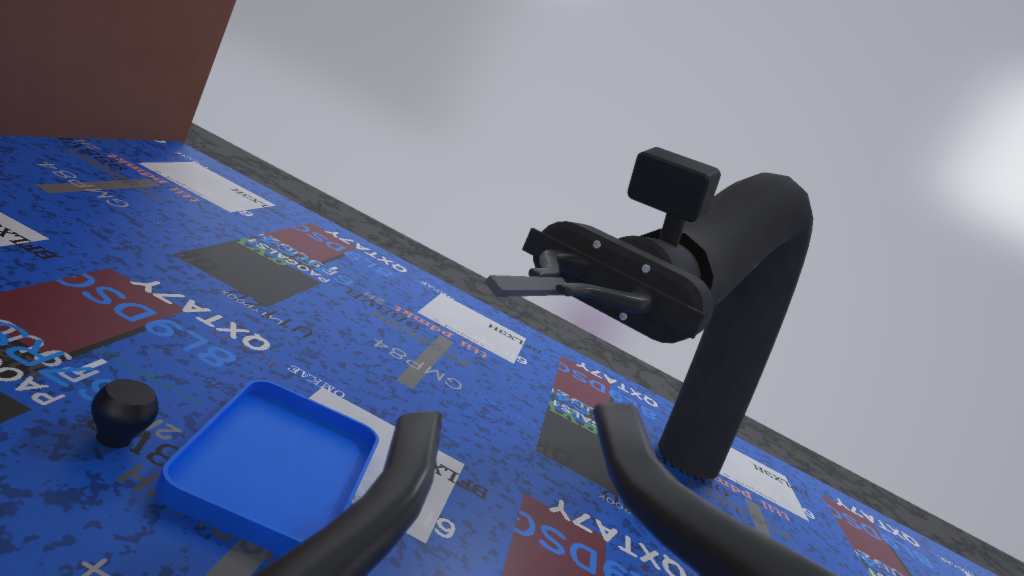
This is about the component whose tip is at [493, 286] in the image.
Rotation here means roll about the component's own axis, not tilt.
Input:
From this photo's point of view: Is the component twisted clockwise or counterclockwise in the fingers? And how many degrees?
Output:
19.5° clockwise
